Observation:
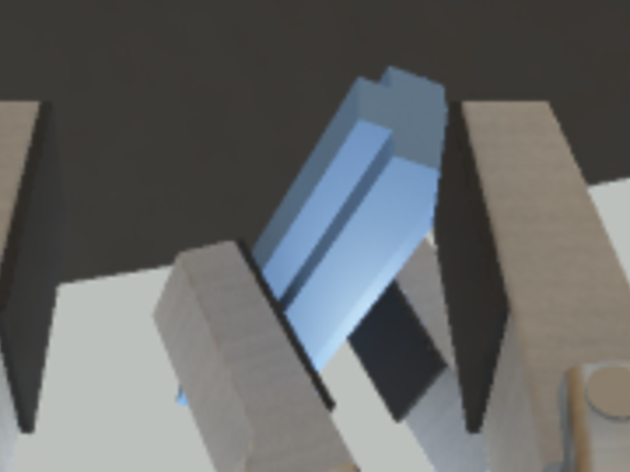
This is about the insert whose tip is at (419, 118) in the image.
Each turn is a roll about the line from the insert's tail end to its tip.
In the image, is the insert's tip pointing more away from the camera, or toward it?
Toward

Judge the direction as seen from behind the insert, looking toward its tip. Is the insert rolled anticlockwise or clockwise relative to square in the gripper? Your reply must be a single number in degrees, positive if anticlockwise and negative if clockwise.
32

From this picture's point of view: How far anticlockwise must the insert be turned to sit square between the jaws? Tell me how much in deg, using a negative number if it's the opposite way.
32
